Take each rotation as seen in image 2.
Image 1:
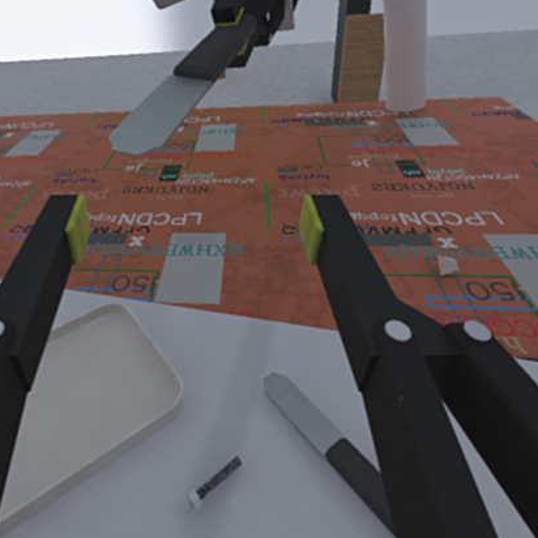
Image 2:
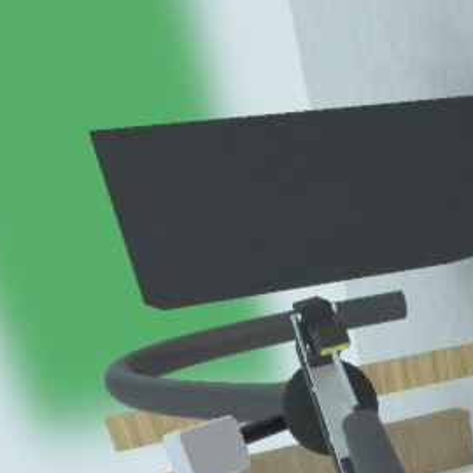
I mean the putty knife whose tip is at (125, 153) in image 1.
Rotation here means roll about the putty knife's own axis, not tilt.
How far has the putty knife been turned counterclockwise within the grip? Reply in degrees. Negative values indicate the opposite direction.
12
